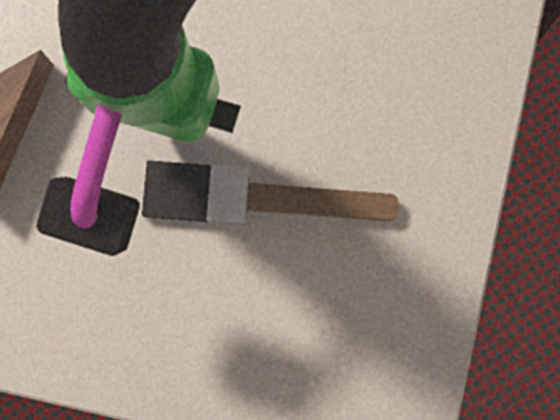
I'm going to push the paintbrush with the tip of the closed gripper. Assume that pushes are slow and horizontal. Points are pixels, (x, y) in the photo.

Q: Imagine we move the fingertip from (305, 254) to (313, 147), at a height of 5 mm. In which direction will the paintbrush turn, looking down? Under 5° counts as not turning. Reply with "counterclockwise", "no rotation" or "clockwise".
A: counterclockwise

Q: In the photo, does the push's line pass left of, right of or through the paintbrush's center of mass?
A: Right of it

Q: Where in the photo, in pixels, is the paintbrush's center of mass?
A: (250, 196)
